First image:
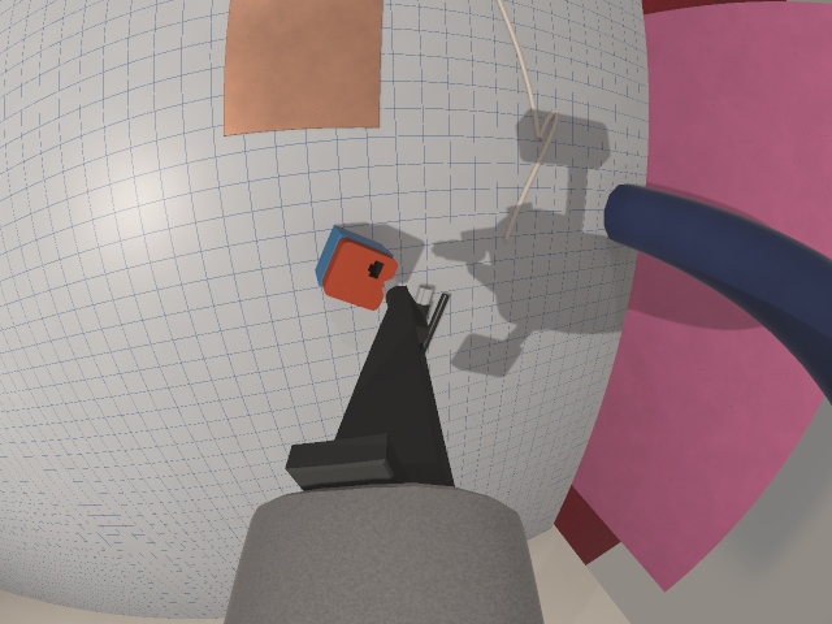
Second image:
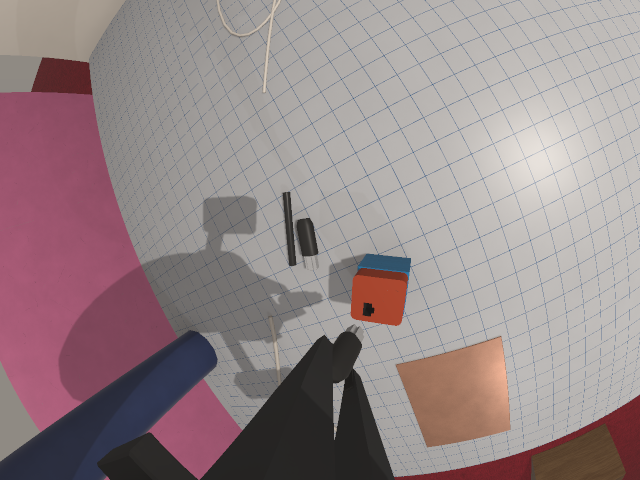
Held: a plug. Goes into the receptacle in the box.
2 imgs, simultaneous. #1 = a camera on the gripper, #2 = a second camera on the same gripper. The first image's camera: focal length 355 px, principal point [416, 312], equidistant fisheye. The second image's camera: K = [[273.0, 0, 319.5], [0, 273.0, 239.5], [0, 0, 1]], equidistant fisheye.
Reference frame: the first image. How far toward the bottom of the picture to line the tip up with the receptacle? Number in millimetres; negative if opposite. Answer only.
-1
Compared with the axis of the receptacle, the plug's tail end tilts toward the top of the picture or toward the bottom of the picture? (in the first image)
down
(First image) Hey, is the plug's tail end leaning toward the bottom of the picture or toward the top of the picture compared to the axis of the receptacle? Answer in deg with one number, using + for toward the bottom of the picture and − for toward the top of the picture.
5
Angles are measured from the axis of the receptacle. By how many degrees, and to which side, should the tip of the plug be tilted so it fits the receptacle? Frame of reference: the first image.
2° to the left
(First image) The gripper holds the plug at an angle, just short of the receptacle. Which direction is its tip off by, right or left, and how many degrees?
Right, 2 degrees
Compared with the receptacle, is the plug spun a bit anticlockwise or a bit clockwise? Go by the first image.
anticlockwise
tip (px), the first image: [391, 288]
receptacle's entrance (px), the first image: [376, 269]
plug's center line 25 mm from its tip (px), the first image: [402, 307]
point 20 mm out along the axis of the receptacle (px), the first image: [383, 278]
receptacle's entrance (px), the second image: [367, 309]
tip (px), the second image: [355, 332]
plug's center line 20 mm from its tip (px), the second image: [347, 346]
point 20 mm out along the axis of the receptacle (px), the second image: [361, 321]
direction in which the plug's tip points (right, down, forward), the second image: [0.36, -0.14, 0.92]
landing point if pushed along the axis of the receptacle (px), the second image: [366, 309]
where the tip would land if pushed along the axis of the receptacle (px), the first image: [377, 270]
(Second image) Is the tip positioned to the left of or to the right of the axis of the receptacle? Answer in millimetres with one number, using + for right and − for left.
-1
